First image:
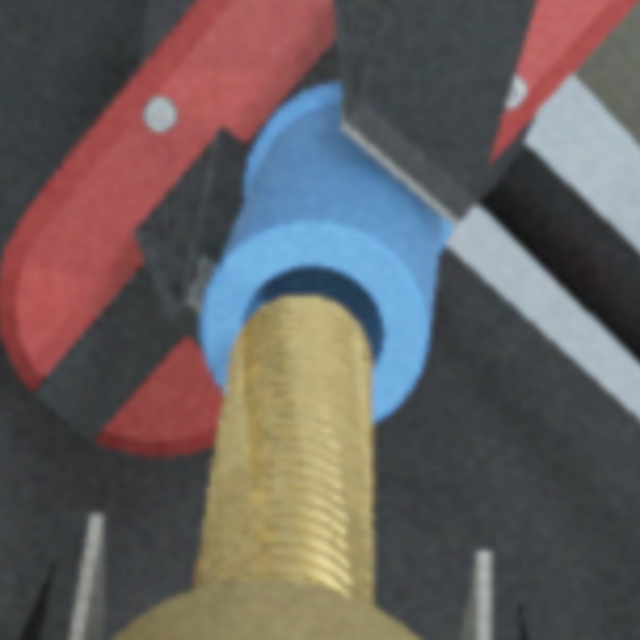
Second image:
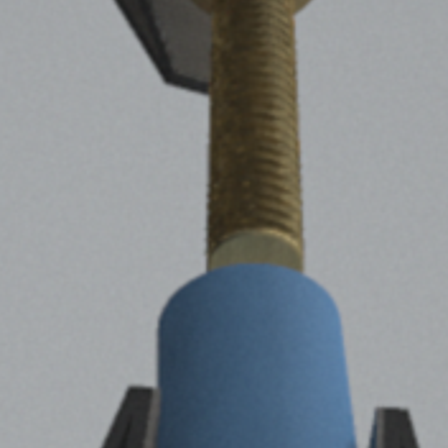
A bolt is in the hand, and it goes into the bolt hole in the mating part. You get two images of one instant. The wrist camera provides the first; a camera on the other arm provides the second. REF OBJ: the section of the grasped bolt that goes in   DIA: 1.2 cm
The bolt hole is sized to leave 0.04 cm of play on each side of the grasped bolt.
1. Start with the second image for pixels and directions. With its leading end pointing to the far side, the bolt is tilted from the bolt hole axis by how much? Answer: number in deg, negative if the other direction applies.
3
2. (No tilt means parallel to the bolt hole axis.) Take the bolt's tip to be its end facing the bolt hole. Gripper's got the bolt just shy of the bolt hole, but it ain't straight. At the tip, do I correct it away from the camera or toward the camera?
Toward
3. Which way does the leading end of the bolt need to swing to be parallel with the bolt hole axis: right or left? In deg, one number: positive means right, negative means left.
2
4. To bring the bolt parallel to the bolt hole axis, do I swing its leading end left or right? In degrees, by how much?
2 degrees right
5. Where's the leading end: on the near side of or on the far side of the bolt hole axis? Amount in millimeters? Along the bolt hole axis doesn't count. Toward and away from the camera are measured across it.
1.1 mm to the far side
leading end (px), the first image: [301, 359]
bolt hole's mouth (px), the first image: [312, 333]
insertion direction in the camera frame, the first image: [0.17, -0.39, 0.90]
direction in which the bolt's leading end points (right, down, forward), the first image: [0.11, -0.41, 0.91]
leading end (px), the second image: [254, 268]
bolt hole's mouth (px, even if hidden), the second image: [248, 328]
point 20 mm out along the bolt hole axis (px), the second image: [241, 210]
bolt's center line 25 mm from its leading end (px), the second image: [253, 127]
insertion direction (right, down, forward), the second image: [0.01, 0.73, -0.68]
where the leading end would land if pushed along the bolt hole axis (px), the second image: [259, 335]
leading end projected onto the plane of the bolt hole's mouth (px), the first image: [313, 316]
